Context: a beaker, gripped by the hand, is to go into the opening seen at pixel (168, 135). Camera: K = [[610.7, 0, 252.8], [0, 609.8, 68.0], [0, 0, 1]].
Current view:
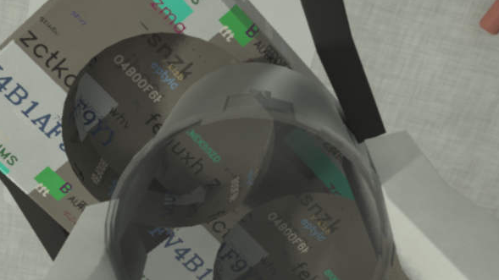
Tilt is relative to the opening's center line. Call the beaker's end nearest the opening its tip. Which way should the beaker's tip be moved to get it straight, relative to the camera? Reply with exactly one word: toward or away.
toward
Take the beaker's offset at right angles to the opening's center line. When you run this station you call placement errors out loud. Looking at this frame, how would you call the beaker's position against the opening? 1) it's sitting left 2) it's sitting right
2
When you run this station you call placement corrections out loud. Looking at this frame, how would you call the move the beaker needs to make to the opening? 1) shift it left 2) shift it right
1
